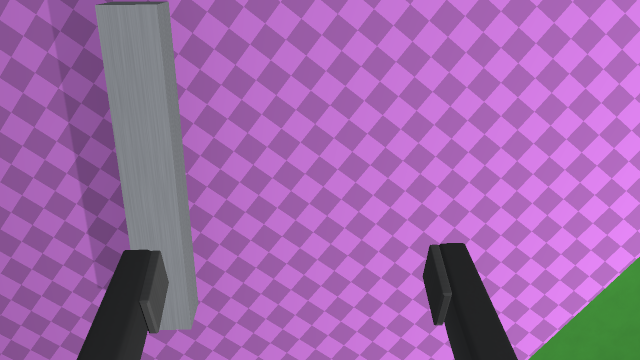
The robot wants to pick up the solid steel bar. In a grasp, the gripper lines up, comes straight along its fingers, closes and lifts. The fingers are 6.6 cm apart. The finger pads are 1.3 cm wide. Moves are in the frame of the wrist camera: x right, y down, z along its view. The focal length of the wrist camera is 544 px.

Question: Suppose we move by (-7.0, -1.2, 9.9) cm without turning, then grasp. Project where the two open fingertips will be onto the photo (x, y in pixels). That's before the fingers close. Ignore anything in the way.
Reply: (69, 201) and (222, 198)

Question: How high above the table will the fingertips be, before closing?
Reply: 1.7 cm

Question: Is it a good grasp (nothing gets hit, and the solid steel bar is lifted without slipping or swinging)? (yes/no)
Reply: yes

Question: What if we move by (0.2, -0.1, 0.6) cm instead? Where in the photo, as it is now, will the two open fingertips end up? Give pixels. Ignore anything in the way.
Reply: (180, 258) and (428, 253)

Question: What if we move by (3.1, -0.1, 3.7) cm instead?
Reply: (294, 246) and (498, 241)

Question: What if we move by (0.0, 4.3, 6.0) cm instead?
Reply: (212, 359) and (393, 353)

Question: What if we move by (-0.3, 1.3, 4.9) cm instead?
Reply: (196, 280) and (388, 276)
